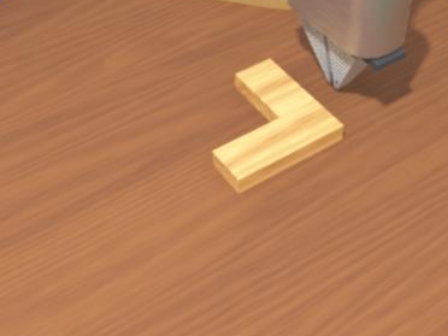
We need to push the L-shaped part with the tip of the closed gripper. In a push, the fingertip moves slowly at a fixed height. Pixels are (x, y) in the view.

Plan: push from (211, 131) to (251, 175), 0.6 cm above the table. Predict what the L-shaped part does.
It slides, and turns counterclockwise by about 30° (seen from above).
